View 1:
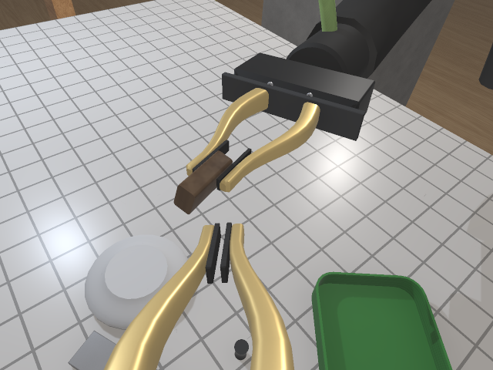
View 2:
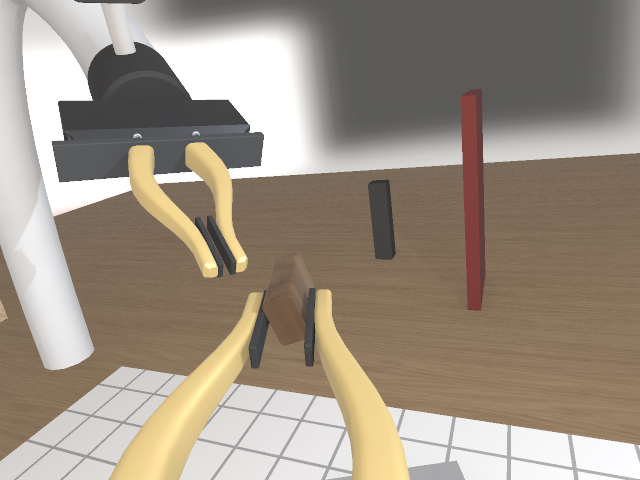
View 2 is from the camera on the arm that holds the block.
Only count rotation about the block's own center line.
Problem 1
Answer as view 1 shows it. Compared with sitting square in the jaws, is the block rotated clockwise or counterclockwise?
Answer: clockwise

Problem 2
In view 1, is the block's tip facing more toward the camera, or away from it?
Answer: toward
